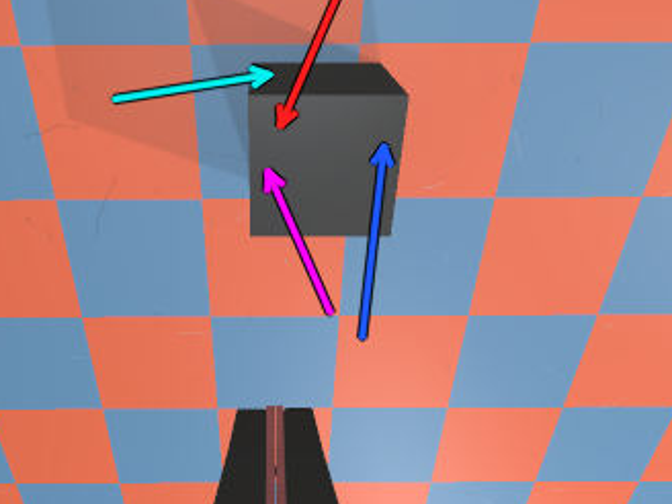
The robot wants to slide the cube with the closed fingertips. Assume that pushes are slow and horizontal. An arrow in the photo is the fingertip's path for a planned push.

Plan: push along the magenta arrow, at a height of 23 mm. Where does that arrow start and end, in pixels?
From (330, 311) to (268, 172)

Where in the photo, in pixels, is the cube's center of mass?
(318, 145)

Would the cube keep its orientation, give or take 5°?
No.
